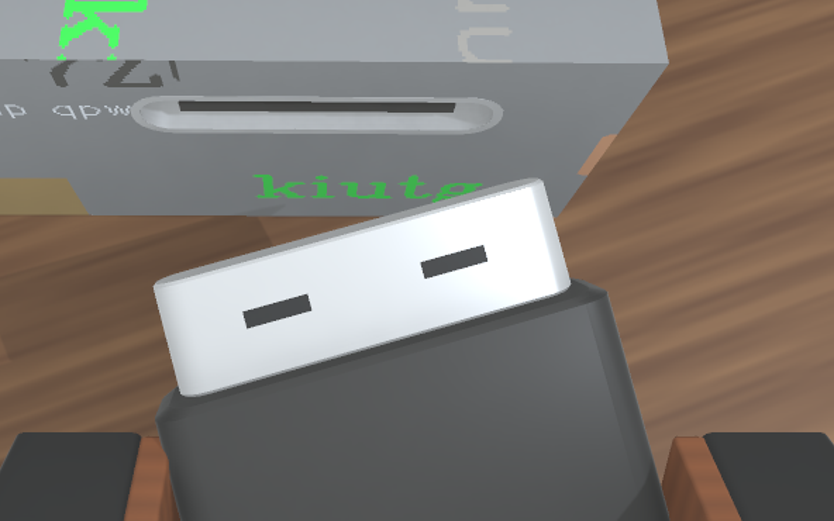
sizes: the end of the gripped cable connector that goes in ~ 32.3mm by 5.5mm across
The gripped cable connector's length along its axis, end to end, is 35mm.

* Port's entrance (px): (317, 115)
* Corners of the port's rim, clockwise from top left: (137, 100), (497, 102), (485, 130), (147, 128)
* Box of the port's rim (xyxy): [137, 100, 497, 130]
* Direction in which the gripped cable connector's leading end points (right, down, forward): [-0.26, -0.97, 0.04]
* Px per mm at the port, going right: 10.7
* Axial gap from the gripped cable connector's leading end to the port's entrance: 0.013 m
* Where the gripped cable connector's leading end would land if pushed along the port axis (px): (346, 82)
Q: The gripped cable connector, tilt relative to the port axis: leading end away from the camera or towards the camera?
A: Towards
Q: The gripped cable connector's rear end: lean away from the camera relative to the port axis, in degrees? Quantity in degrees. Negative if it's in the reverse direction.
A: 25
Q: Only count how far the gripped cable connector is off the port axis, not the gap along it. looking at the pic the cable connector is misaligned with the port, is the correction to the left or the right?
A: to the left
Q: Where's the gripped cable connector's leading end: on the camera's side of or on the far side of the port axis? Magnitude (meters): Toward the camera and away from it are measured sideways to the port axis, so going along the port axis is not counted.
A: 0.007 m to the camera's side
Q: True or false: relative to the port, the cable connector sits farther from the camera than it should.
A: False
